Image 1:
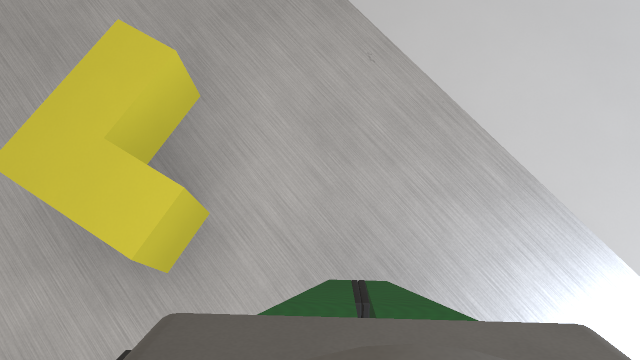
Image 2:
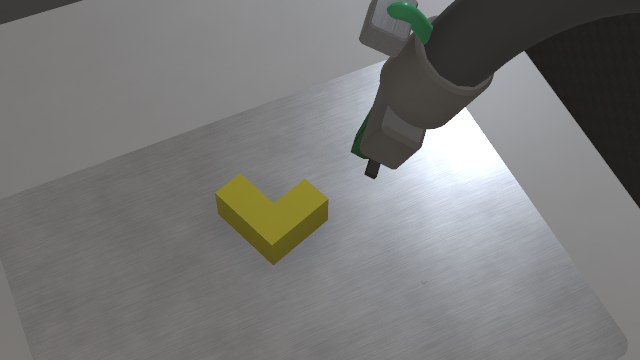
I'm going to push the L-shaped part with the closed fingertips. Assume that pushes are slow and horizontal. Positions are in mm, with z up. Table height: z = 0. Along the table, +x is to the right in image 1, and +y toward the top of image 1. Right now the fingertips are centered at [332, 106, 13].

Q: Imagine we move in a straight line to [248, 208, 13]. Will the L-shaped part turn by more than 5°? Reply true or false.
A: true

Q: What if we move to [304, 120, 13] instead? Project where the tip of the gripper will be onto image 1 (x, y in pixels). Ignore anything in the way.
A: [282, 260]

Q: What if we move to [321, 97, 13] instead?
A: [328, 324]

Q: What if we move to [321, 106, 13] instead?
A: [328, 298]

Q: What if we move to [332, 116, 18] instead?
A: [357, 268]
